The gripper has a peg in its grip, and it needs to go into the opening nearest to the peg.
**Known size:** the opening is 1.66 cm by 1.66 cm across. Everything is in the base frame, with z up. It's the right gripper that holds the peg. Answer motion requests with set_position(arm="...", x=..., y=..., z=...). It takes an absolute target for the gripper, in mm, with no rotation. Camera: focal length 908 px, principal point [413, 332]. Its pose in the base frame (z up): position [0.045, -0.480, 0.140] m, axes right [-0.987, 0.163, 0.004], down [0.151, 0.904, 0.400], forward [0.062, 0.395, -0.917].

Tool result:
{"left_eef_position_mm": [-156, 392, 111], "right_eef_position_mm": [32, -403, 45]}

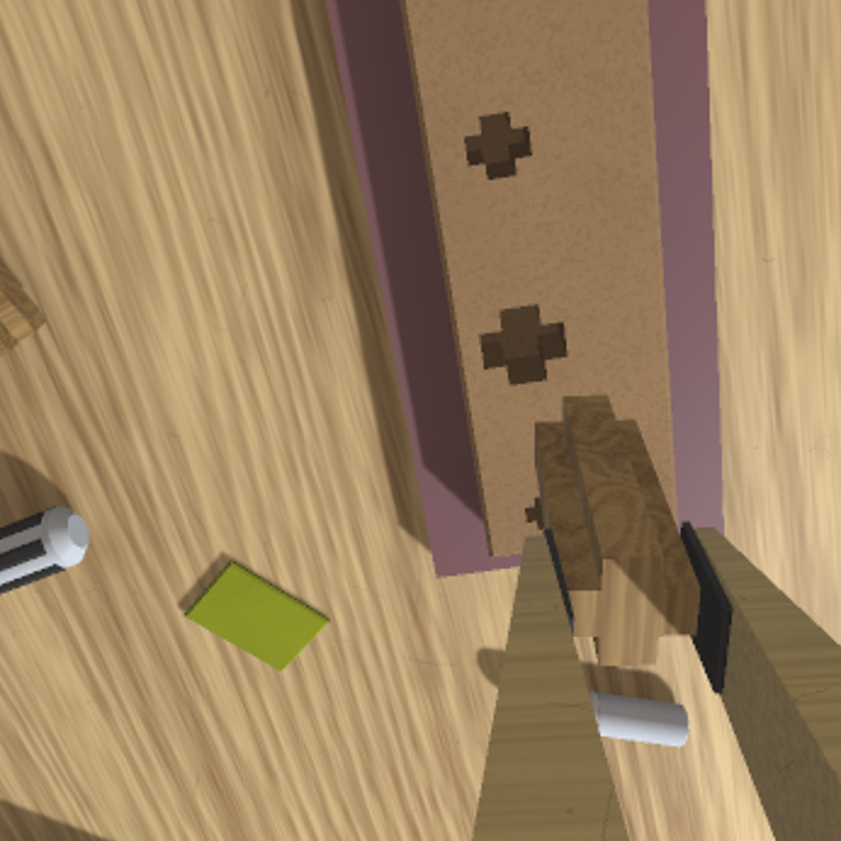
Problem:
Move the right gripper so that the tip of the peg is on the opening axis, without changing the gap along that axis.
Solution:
set_position(arm="right", x=37, y=-404, z=45)

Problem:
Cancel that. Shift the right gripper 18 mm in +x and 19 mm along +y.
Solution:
set_position(arm="right", x=50, y=-384, z=45)
